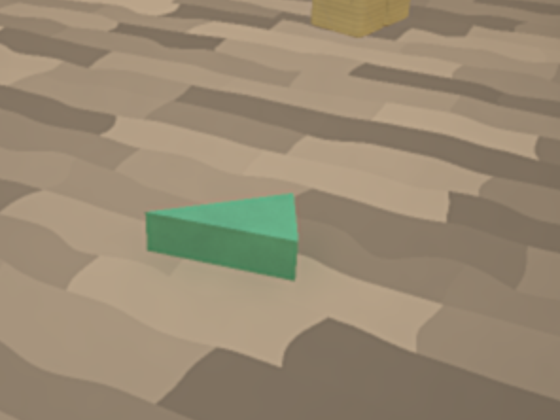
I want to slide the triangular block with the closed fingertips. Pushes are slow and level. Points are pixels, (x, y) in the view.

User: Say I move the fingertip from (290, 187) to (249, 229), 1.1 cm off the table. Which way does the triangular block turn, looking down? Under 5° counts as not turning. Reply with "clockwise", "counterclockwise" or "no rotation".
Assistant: clockwise
